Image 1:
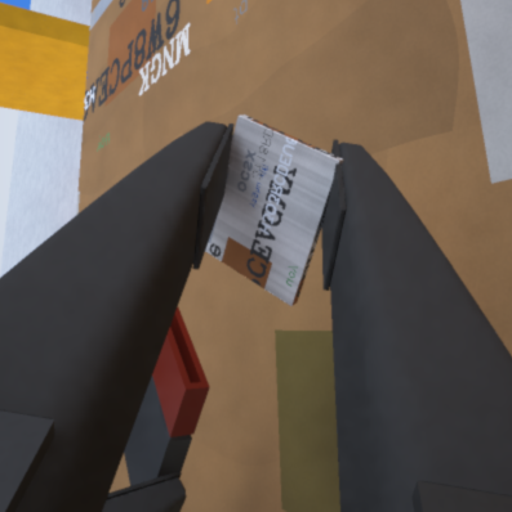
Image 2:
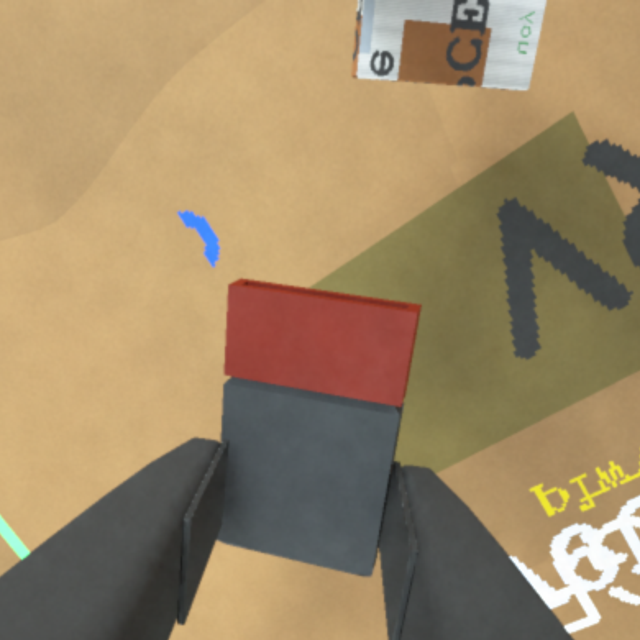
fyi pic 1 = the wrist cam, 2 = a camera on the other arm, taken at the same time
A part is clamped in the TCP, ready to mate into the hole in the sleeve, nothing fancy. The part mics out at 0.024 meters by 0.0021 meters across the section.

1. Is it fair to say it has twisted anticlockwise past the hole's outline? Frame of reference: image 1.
Yes
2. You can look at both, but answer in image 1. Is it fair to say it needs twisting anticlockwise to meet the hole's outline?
No
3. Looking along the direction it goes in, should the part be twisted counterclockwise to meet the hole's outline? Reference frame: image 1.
No.
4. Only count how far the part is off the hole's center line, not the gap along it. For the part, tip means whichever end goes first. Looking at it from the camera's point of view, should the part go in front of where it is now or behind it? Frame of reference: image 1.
behind
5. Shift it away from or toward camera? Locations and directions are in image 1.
Away
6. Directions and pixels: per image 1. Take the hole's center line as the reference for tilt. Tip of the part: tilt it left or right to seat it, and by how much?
Left by 2°
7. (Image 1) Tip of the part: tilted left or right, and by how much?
Right by 2°
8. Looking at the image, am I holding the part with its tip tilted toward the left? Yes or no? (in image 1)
No
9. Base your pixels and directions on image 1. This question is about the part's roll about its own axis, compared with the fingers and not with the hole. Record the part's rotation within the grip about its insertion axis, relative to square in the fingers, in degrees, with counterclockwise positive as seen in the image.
-31°
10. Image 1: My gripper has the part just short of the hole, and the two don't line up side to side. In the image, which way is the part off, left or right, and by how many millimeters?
Right, 9 mm
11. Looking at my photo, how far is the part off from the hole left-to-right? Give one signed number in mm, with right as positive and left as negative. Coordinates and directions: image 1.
+9 mm
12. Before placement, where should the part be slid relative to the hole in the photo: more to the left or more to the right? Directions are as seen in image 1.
It should be slid more to the left.
